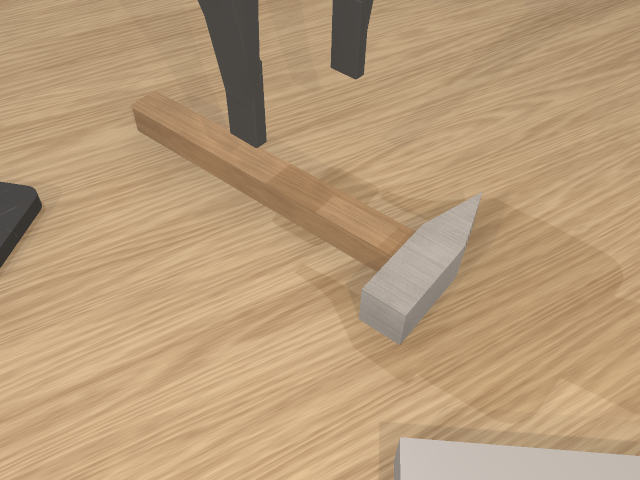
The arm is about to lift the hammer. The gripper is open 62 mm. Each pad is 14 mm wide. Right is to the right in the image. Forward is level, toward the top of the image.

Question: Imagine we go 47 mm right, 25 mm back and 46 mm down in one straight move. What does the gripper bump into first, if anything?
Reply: Nothing
